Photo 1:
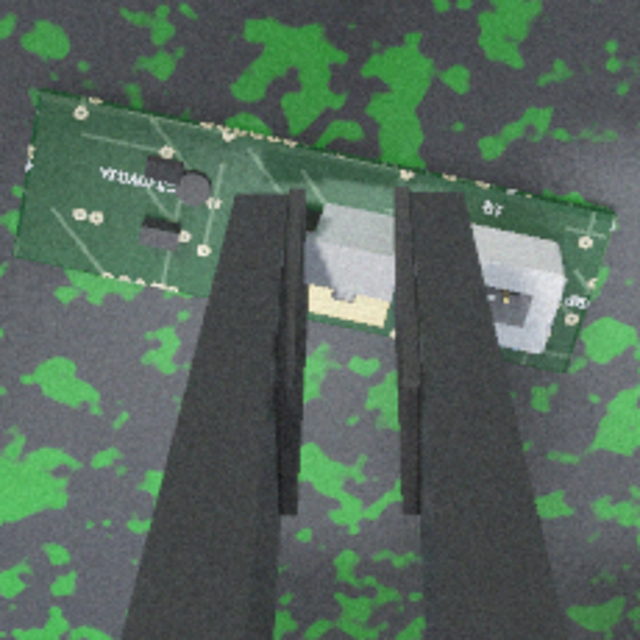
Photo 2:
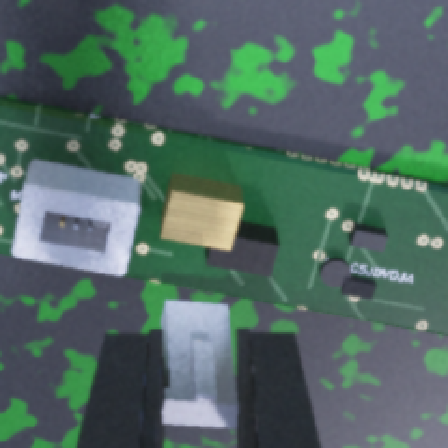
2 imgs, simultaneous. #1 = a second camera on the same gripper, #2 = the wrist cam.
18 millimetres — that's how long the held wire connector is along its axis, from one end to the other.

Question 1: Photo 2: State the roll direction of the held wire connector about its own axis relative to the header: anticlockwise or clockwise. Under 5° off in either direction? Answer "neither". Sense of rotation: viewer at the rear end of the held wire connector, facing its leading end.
neither
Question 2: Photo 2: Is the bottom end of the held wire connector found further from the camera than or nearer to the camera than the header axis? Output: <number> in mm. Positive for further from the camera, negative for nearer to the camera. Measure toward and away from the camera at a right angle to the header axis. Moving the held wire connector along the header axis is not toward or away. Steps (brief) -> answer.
Photo 2: leading end at [194, 311], header at [75, 232]
Photo 1: leading end at [358, 227], header at [491, 304]
Let g be the gap along the axis, d the offset away from photo 2's camera, and s the offset to the right in photo 2
s ≈ 17.6 mm
In photo 2 it looks 8.8 mm out along the axis: 0.49 g + 0.87 d - 0.09 s = 8.8
In photo 1 it looks -10.6 mm out along the axis: 0.56 g - 0.81 d - 0.17 s = -10.6
Solving: g = 2.0 mm, d = 10.8 mm
Answer: +10.8
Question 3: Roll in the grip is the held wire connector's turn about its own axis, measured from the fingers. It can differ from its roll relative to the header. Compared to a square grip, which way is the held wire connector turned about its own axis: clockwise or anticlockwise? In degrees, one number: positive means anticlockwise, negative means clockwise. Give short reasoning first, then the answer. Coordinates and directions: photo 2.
Across its leading end, its midline runs from [163, 308] to [224, 313]
Square in the fingers, that would run from [162, 313] to [225, 309]
So it's rolled about 11° clockwise
Answer: -11
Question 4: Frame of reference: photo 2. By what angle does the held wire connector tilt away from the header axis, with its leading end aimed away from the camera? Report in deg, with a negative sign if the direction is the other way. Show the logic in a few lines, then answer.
If it were straight, the held wire connector would be seen about 33° from end-on
It's seen about 49° from end-on
Its rear end leans 49 - 33 = 16° further from the camera, so its leading end points nearer to the camera
Answer: -16
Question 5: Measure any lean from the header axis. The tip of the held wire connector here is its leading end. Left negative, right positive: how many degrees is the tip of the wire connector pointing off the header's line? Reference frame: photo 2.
-3°
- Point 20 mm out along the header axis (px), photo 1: [502, 404]
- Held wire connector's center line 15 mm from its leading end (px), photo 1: [350, 262]
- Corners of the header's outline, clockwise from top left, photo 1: [459, 279], [533, 295], [523, 328], [450, 312]
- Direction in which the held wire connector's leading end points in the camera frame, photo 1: [0.08, -0.08, 0.99]
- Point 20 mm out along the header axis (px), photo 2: [63, 309]
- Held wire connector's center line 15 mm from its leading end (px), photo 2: [200, 395]
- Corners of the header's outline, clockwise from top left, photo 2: [44, 210], [111, 223], [105, 253], [38, 241]
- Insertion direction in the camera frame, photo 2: [-0.01, -0.43, 0.90]
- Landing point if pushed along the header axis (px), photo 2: [193, 303]
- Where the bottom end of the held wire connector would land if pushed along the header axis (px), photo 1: [359, 218]
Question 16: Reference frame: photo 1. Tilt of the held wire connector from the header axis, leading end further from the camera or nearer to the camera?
Further
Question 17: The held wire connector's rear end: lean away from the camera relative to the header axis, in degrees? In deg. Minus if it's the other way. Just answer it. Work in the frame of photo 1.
-16
